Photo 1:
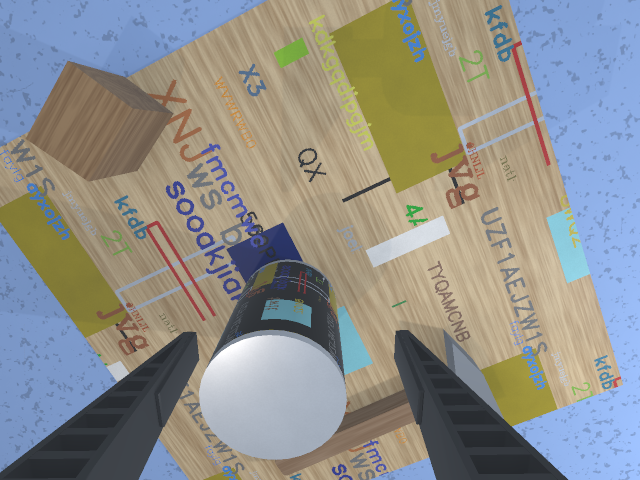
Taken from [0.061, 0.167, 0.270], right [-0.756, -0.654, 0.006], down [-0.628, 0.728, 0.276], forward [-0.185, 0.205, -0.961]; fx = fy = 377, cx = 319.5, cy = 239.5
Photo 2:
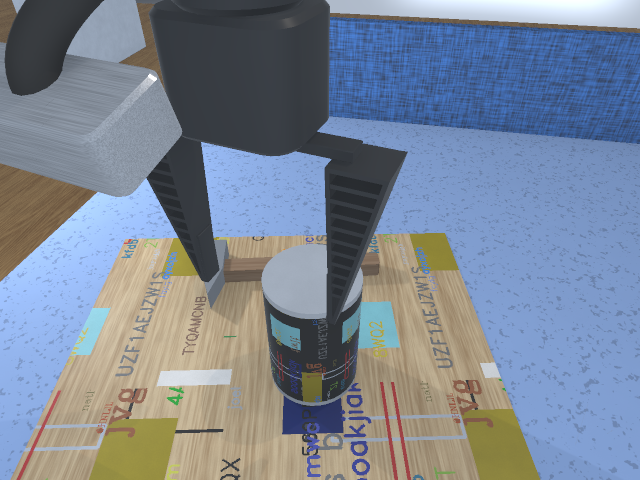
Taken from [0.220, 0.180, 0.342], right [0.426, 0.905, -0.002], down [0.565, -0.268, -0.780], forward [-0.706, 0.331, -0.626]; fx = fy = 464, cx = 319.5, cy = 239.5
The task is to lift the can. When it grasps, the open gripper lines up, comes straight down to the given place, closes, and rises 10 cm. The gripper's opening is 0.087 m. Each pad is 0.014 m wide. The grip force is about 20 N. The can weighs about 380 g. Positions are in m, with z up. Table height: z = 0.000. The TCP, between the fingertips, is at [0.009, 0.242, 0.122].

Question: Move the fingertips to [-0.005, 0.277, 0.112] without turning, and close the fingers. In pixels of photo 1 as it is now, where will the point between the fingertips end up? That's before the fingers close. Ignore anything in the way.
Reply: [273, 399]

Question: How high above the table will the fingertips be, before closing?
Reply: 0.112 m

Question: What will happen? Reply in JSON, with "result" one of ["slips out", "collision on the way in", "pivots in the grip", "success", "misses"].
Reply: {"result": "misses"}

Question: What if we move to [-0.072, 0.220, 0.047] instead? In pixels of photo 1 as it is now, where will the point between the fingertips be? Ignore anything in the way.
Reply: [418, 331]

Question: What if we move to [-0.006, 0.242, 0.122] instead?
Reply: [321, 363]
